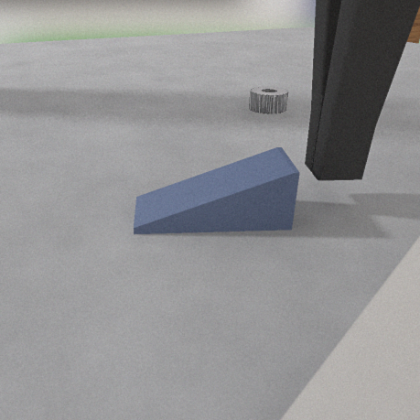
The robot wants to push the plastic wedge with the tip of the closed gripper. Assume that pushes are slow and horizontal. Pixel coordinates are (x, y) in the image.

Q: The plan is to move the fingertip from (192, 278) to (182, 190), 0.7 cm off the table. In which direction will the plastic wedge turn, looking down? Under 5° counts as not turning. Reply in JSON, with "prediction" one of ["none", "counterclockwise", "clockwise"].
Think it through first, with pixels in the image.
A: In the image, it goes mostly up.
The center of mass is at (230, 196). Projected to the push's height, it's at (230, 201).
The push's line passes left of the center of mass.
Pushing up, left of the center of mass, turns it clockwise.
Answer: {"prediction": "clockwise"}
